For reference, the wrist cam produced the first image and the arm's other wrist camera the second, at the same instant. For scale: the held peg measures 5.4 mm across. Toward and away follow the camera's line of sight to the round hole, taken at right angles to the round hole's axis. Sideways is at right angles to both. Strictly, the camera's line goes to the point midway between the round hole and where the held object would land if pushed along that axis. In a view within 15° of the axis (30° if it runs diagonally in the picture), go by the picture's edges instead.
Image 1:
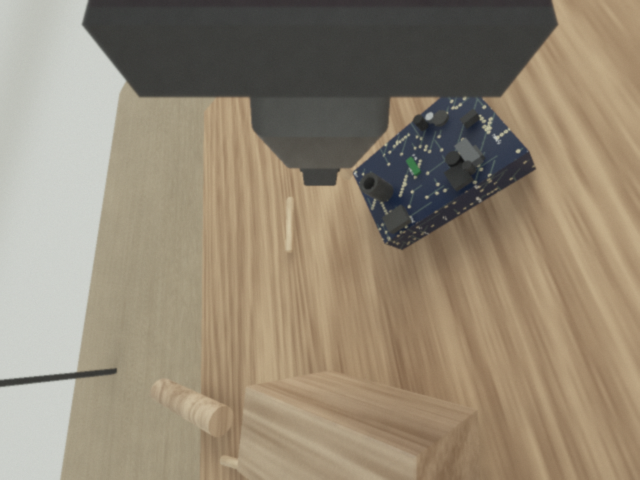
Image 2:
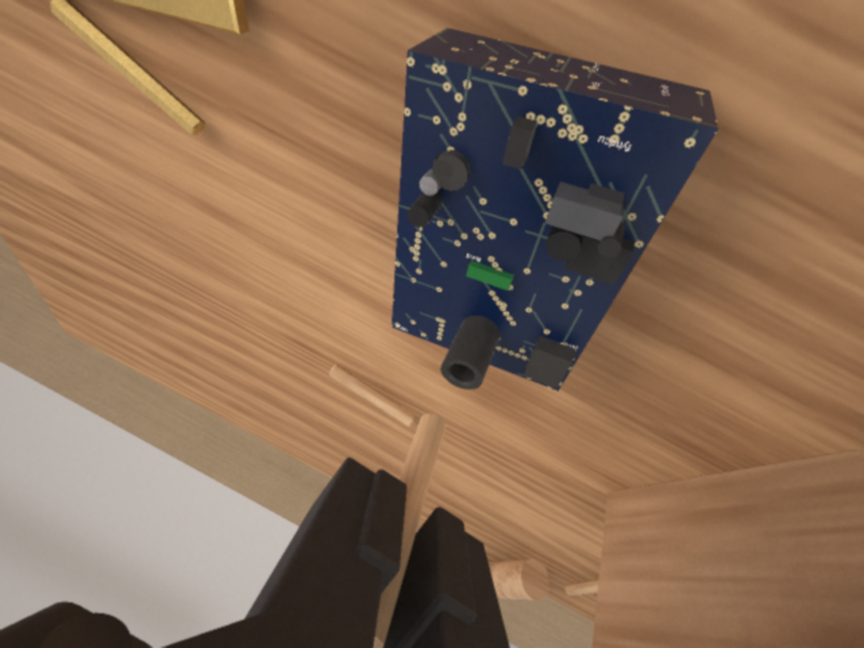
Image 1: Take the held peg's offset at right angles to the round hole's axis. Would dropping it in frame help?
No
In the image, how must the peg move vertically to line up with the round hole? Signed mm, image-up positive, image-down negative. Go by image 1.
+1.7 mm
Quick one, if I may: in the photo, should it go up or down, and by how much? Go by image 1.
Up, 1.7 mm
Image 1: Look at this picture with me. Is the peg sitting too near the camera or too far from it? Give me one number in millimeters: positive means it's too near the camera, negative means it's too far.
-2.6 mm
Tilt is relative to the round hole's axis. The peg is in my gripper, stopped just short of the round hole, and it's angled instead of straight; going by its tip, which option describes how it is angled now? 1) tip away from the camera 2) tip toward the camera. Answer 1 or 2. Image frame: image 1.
1
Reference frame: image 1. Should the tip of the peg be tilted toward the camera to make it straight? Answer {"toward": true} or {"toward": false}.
{"toward": true}
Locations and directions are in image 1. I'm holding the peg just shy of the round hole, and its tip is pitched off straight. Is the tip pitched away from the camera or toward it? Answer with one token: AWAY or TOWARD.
AWAY
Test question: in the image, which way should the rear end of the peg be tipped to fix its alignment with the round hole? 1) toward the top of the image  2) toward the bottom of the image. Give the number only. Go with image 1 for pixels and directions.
2
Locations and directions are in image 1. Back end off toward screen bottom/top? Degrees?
Toward screen top, 8.0°
